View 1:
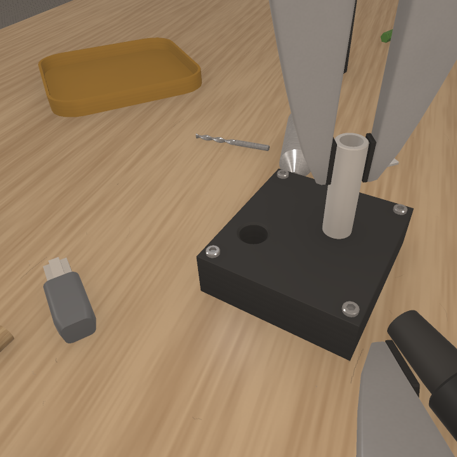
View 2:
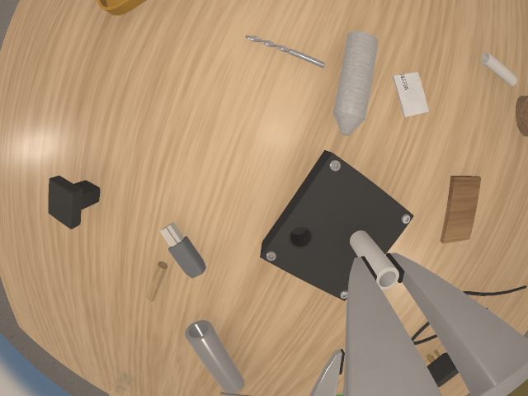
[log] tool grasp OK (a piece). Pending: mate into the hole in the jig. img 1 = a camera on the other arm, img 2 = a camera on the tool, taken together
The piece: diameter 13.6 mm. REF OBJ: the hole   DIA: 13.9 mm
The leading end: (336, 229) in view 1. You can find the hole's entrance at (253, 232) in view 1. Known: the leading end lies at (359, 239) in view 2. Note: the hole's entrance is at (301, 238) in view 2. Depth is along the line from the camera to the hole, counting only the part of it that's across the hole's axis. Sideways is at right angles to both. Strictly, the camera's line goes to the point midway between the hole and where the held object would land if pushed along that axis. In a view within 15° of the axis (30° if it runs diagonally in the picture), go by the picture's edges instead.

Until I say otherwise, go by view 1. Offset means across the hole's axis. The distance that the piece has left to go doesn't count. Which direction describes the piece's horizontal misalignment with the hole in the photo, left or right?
Right

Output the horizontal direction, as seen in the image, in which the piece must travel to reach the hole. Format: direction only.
left

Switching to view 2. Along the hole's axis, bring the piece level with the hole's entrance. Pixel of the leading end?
(358, 238)

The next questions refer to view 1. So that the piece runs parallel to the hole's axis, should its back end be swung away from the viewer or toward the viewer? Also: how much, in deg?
0.0 deg

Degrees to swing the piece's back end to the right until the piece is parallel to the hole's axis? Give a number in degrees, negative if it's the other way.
0.0

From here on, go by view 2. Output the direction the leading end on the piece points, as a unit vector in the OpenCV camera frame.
[0.03, -0.26, 0.97]

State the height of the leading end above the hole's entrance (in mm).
1.5

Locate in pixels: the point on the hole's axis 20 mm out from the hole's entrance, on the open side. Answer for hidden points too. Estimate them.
(304, 253)

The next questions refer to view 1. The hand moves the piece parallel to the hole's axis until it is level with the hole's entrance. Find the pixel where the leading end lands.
(336, 231)

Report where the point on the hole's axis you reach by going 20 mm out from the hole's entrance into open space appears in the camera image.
(253, 199)

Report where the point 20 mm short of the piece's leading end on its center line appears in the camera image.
(342, 195)
